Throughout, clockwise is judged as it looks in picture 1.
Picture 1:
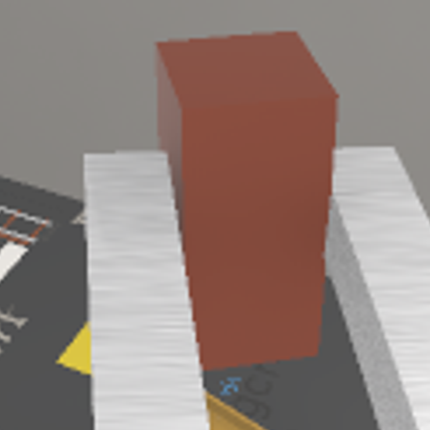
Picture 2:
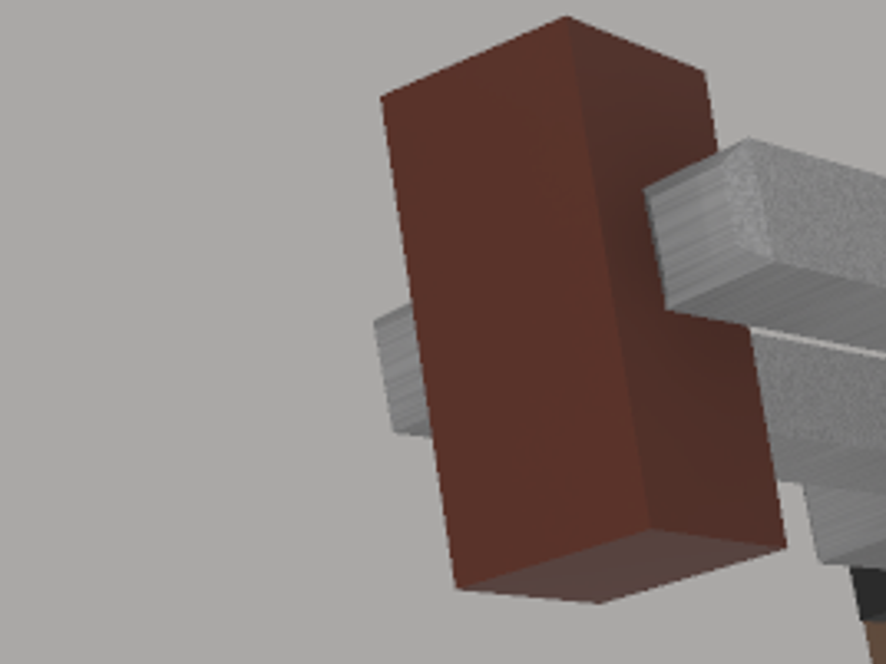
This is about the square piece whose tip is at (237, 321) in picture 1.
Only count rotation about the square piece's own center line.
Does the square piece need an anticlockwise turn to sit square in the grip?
no
